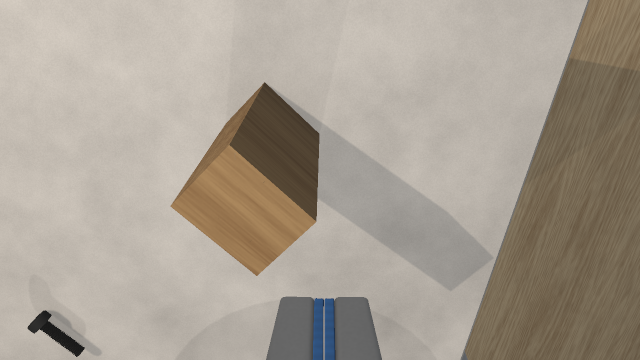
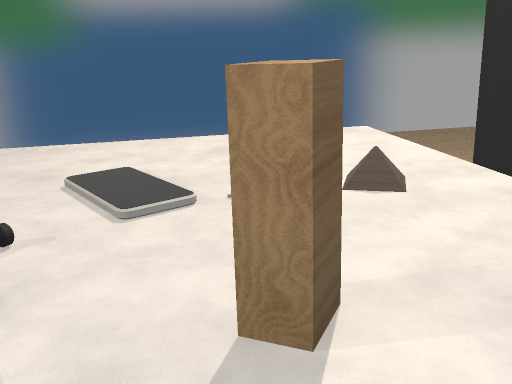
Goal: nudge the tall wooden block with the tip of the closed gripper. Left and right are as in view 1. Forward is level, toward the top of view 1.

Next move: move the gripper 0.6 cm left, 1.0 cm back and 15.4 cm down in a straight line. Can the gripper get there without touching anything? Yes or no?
No
